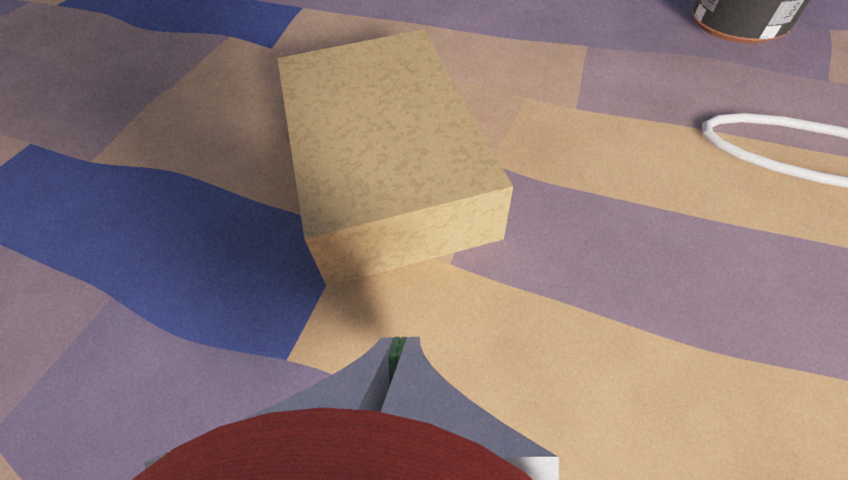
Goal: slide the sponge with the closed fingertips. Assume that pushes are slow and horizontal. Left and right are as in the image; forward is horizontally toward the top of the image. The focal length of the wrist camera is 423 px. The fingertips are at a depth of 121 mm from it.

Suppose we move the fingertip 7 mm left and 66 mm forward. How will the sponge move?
It slides along with almost no turn.

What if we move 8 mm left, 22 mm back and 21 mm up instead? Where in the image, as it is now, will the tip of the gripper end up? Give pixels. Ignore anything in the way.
(355, 430)
